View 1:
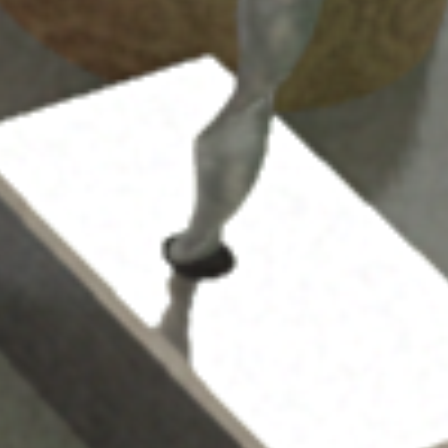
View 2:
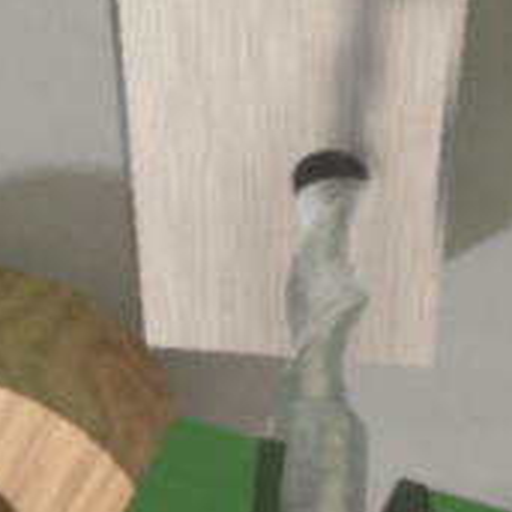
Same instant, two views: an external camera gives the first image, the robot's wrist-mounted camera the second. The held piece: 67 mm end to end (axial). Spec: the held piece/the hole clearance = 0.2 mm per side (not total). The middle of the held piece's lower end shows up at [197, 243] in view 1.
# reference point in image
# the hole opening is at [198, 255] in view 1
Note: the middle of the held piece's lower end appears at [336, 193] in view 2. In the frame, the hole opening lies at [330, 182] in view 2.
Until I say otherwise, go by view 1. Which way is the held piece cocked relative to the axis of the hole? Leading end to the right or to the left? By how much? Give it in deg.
left, 4°
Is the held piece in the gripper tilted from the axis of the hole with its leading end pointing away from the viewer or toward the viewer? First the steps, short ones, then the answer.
If it were straight, the held piece would be seen about 51° from end-on
It's seen about 45° from end-on
Its back end leans 51 - 45 = 6° toward the viewer, so its leading end points away from the viewer
Final answer: away
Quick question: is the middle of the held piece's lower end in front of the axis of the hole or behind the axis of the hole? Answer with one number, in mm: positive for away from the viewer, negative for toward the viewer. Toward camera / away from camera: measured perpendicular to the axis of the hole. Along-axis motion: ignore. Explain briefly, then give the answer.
View 1: leading end at [197, 243], hole at [198, 255]
View 2: leading end at [336, 193], hole at [330, 182]
Let g be the gap along the axis, d the offset away from view 1's camera, and s the offset to the right in view 1
s ≈ -0.4 mm
In view 1 it looks 1.1 mm out along the axis: 0.78 g + 0.63 d = 1.1
In view 2 it looks 0.7 mm across the axis (right is positive): -0.67 d - 0.75 s = 0.7
Solving: g = 1.9 mm, d = -0.6 mm
Final answer: -0.6
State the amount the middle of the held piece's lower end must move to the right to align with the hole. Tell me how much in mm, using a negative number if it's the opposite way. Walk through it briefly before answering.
Leading end at [197, 243], hole at [198, 255]
Gap along the axis ≈ 2.0 mm
Pushed straight in, it lands at [193, 258]
Its miss has a component of 4.1 px to the left
Scale that way ≈ 10.14 px/mm
Offset = 4.1 / 10.14 = 0.4 mm
Final answer: 0.4
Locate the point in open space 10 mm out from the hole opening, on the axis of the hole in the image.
[217, 178]
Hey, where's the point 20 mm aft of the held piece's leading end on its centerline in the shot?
[244, 104]
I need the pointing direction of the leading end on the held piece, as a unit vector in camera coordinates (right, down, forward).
[-0.14, 0.74, 0.66]
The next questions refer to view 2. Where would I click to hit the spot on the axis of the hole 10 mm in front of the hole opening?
[323, 243]
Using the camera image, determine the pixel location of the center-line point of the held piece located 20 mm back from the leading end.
[327, 306]
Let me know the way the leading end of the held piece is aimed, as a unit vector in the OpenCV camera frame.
[0.09, -0.47, 0.88]
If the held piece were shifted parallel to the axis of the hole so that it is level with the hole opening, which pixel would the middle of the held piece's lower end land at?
[337, 181]
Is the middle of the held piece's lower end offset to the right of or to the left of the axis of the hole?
right
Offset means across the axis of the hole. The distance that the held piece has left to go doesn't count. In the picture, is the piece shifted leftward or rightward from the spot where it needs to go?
It's shifted rightward.
